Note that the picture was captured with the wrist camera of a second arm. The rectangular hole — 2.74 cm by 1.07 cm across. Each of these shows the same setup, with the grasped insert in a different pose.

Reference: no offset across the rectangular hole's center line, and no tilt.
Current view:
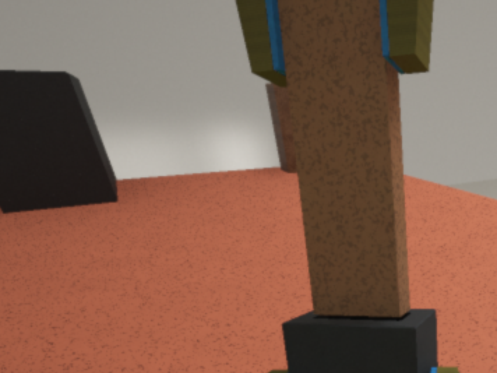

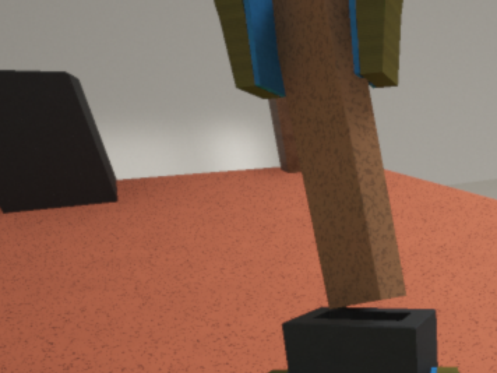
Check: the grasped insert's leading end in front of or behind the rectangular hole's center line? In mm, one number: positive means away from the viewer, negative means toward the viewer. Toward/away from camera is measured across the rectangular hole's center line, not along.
2.9

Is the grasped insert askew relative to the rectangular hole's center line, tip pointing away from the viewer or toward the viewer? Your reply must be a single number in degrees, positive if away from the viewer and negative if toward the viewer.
-11

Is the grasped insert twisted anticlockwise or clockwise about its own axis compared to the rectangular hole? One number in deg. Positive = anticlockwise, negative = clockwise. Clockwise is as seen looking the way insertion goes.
-29

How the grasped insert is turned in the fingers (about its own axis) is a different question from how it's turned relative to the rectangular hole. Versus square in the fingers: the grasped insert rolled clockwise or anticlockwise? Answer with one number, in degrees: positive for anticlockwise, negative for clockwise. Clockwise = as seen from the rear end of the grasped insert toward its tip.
-30

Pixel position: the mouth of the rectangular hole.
x=362, y=315

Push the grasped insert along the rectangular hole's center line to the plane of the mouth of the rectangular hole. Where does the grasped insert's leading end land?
x=367, y=313

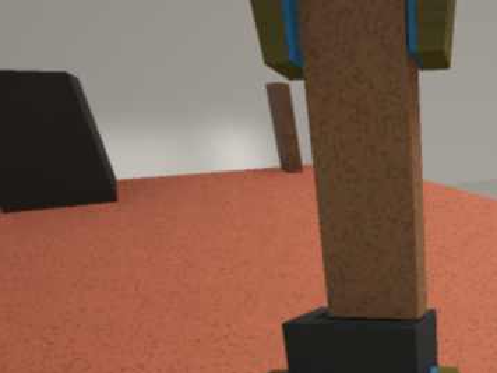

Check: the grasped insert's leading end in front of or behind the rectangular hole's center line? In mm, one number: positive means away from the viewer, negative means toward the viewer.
-4.2

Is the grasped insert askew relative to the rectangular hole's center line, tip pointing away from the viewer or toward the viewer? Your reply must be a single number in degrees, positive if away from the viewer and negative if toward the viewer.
0

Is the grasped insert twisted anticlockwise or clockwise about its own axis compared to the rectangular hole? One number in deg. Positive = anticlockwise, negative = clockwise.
0

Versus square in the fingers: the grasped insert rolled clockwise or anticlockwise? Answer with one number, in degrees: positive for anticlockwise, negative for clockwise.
-5

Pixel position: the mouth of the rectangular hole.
x=362, y=315

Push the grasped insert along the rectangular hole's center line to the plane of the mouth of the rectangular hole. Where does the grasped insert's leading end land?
x=379, y=317

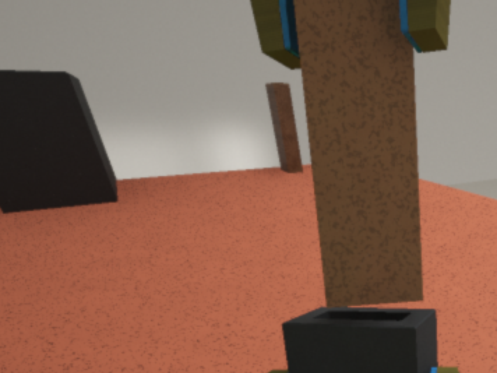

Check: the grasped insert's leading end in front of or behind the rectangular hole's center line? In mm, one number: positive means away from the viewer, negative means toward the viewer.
-3.4

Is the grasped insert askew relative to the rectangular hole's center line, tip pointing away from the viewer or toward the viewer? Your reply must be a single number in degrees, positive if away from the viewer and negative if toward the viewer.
0

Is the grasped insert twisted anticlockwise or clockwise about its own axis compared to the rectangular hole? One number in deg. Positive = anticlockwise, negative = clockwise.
27

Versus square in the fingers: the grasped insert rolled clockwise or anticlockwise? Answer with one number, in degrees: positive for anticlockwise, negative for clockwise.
27

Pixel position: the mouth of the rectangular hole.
x=362, y=315

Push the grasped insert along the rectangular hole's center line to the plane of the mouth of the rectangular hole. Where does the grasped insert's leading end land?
x=376, y=317

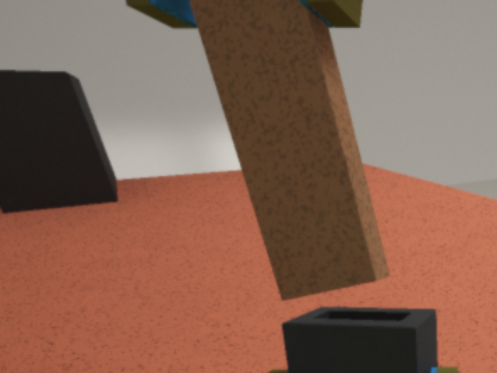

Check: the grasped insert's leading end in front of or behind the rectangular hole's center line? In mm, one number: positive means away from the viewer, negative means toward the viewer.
-13.0

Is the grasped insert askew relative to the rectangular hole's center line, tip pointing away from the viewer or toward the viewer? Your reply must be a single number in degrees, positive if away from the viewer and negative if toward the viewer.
-6

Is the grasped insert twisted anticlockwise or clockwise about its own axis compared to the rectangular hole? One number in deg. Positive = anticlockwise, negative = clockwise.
0

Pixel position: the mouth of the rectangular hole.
x=362, y=315

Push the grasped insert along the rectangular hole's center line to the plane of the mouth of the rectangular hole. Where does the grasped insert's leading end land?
x=340, y=327

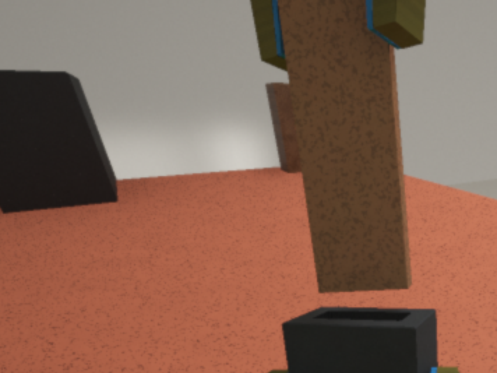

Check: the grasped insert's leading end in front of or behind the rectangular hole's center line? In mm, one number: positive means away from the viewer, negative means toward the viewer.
5.0

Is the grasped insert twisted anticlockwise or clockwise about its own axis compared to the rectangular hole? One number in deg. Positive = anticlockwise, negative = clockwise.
10

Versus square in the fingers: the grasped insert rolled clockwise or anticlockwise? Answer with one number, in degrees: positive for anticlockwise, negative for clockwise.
24

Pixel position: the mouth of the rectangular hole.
x=362, y=315

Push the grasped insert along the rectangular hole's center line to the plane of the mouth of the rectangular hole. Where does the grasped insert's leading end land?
x=368, y=311

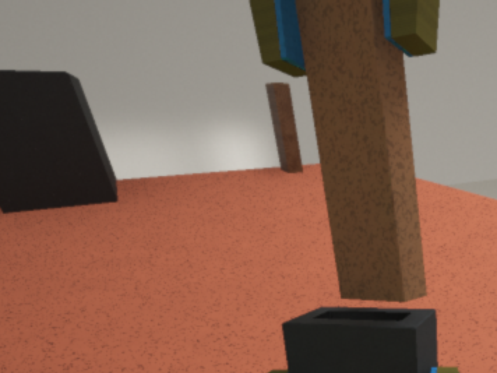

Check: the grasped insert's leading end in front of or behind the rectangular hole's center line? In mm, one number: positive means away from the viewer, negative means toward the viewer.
0.0

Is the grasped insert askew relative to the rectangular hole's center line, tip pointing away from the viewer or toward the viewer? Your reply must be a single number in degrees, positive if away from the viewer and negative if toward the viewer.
-2

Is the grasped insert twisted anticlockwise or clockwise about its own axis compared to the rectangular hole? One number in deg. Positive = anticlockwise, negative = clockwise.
-24

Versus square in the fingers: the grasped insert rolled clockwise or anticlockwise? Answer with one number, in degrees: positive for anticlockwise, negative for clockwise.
-16

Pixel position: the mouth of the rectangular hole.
x=362, y=315

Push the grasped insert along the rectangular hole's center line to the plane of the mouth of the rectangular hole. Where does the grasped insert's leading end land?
x=383, y=314

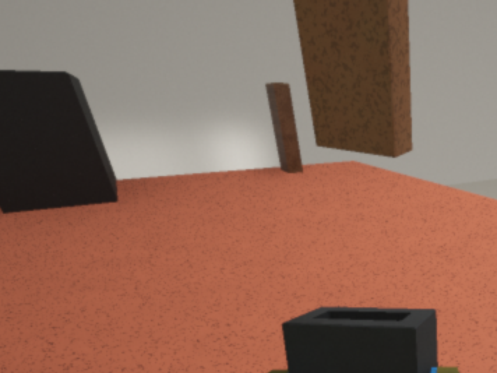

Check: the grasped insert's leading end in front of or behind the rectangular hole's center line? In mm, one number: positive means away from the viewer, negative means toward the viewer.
9.2

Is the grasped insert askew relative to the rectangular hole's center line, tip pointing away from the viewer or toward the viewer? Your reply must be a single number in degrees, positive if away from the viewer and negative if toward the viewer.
21

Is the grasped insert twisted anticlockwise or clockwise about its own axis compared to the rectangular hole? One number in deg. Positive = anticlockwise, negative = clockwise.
-13

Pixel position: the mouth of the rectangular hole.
x=362, y=315

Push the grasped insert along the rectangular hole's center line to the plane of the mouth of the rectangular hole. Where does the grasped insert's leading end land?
x=375, y=308
